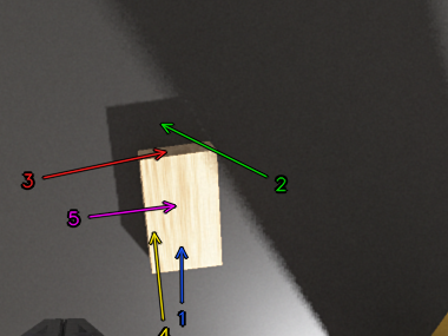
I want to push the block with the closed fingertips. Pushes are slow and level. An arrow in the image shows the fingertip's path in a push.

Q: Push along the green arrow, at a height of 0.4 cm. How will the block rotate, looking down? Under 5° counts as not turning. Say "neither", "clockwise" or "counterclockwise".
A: counterclockwise
